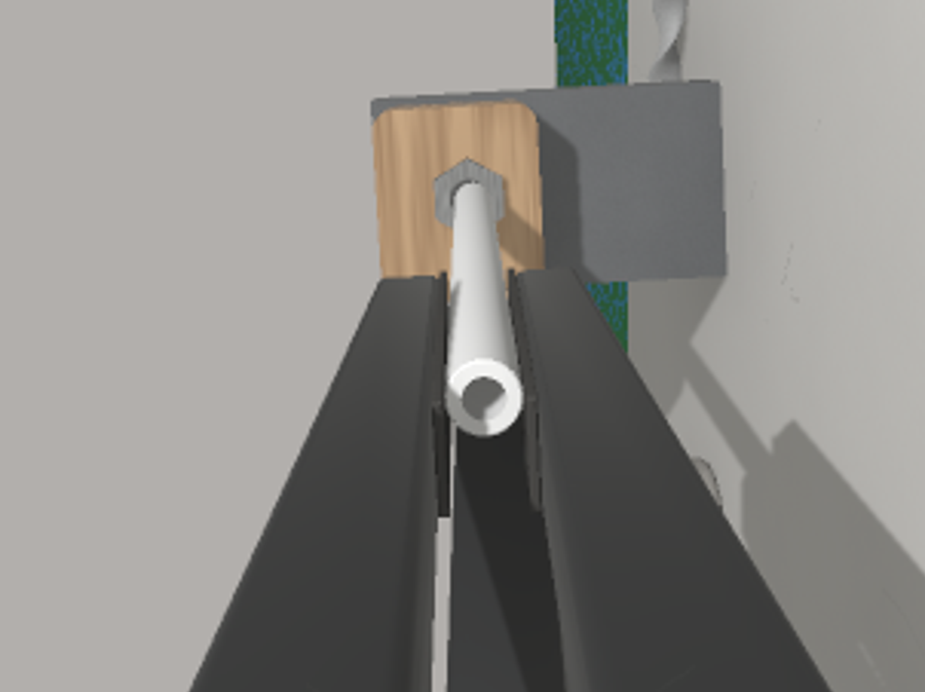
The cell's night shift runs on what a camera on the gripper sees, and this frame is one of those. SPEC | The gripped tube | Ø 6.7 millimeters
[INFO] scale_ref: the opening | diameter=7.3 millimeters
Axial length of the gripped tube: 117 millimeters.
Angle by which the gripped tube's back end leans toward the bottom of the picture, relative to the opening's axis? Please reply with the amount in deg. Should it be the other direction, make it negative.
+1
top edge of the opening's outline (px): (469, 179)
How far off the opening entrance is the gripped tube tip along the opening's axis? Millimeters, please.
Hard to tell from nearly end-on: about 0 to 18 mm. A look from the side would settle it.
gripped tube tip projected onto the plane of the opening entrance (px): (473, 198)
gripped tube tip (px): (473, 200)
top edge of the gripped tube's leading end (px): (473, 182)
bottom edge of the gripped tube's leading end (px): (473, 218)
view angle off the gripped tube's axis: 8 degrees
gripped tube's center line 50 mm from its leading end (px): (476, 251)
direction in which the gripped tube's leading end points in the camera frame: [0.01, -0.10, 1.00]
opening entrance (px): (469, 198)
